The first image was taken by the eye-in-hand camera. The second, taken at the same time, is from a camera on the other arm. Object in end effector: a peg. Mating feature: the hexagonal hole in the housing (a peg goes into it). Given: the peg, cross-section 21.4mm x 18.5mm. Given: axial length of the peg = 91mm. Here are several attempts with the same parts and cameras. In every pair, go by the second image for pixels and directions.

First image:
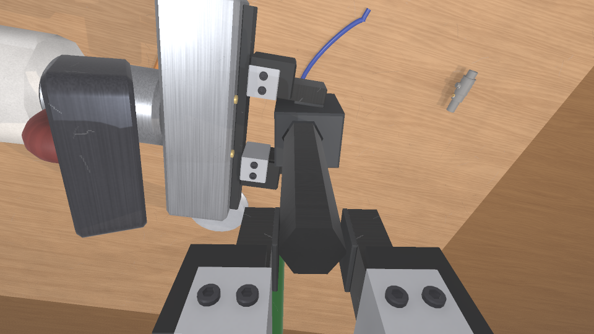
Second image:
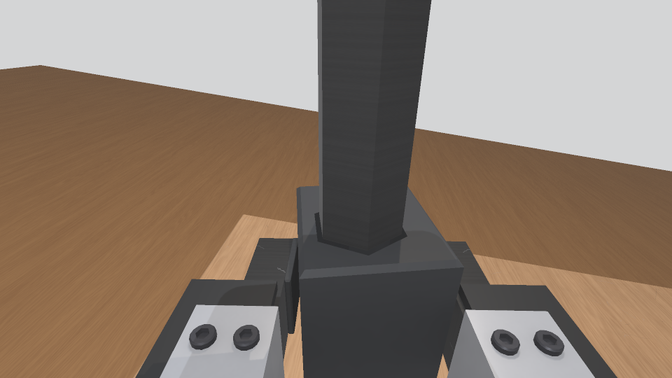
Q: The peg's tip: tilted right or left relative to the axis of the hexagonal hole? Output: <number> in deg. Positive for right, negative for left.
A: 0
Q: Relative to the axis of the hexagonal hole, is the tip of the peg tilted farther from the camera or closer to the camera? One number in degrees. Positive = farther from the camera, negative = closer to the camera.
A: 0
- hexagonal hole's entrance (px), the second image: [358, 224]
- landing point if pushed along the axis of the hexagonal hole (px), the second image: [358, 224]

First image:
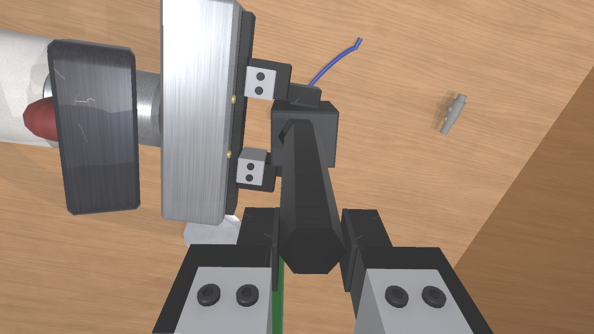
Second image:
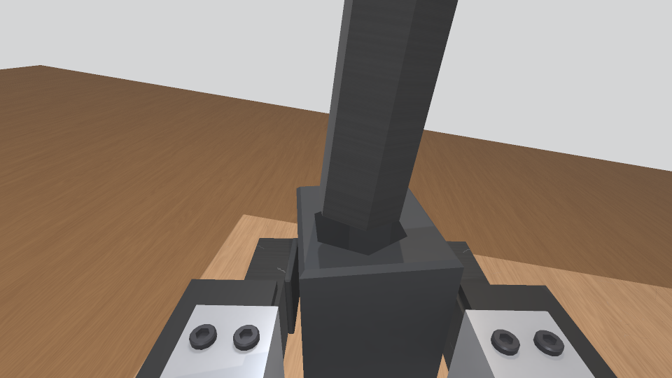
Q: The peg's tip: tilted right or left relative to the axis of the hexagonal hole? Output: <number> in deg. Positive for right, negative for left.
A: -7
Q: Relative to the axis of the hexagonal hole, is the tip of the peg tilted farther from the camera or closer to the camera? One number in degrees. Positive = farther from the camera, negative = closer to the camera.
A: -1
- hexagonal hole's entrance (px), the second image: [358, 224]
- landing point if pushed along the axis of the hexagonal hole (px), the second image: [356, 219]

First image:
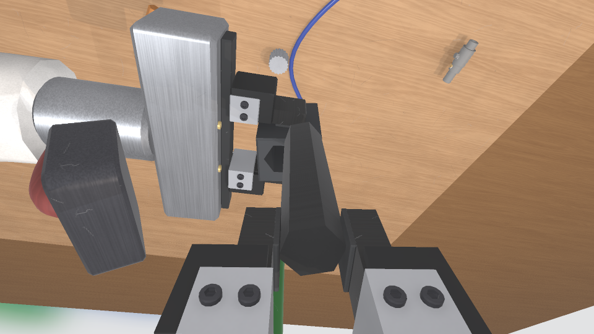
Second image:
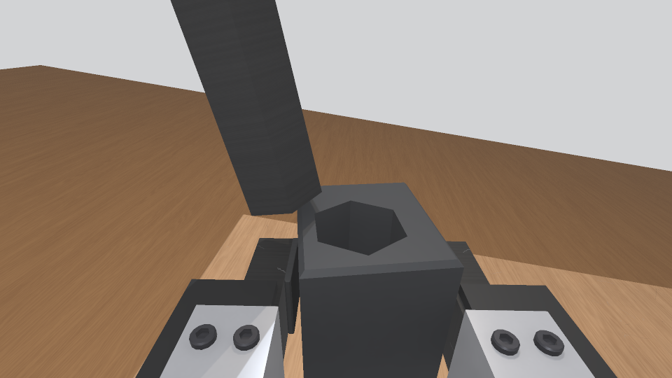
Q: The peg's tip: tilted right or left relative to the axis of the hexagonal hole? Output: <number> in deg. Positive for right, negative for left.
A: +12
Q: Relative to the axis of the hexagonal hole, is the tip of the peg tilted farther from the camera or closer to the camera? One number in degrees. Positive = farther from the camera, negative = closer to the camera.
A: +1
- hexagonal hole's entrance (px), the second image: [358, 224]
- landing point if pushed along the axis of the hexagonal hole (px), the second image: [284, 205]
